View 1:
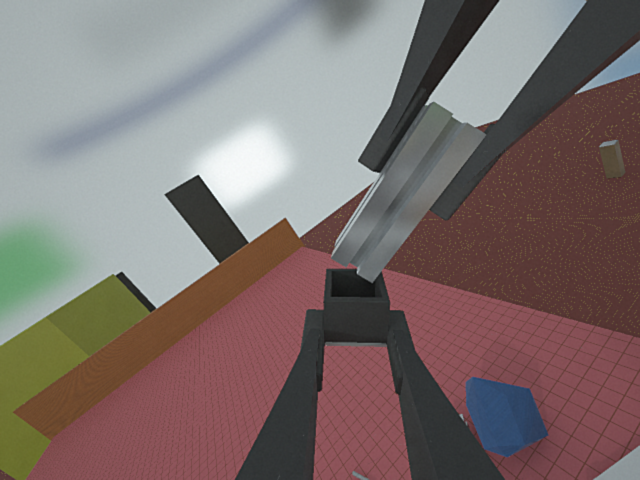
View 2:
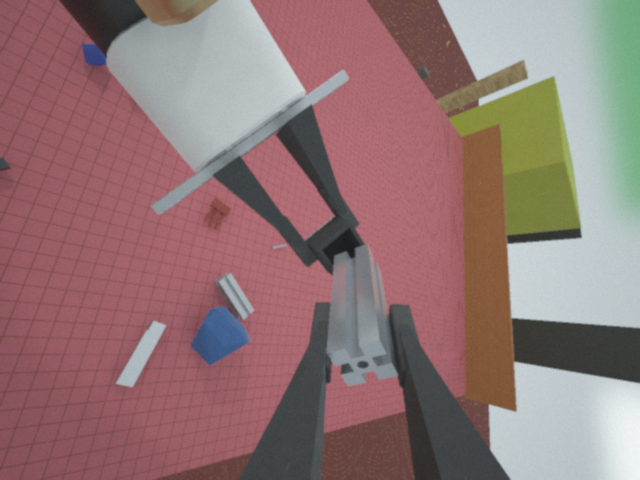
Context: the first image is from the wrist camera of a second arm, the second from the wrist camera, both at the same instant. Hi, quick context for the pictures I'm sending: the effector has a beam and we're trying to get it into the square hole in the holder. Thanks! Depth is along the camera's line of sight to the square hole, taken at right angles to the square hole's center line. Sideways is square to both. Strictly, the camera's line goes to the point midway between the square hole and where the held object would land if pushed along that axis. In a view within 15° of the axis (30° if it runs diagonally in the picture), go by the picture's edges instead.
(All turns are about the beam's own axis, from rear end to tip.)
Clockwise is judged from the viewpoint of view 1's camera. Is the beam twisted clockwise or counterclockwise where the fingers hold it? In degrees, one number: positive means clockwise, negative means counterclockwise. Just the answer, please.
-24
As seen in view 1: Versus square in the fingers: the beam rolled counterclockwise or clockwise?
counterclockwise
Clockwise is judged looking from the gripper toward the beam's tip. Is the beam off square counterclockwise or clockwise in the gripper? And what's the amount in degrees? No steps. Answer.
counterclockwise, 24°
